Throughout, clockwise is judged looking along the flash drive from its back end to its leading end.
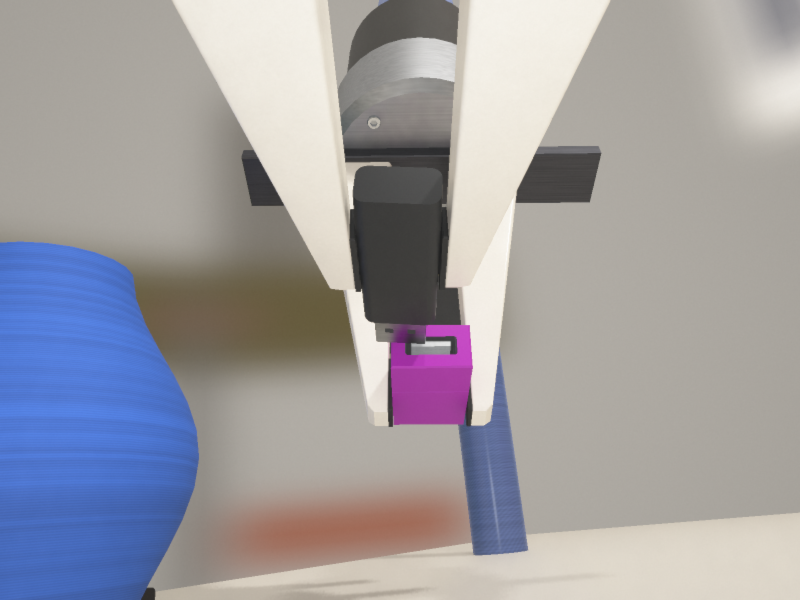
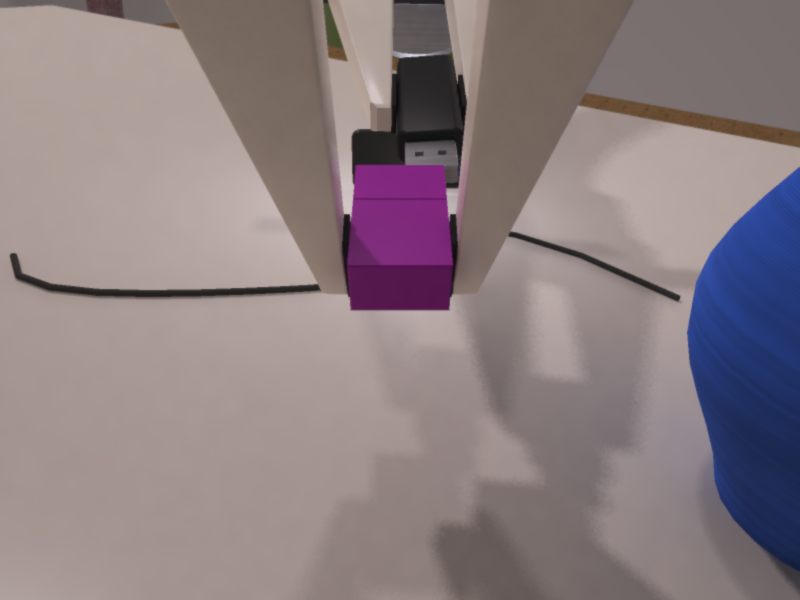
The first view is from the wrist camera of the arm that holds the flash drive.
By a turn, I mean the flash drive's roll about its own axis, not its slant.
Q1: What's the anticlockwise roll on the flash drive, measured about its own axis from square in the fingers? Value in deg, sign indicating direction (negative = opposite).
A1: -5
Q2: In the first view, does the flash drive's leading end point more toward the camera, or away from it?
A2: Away
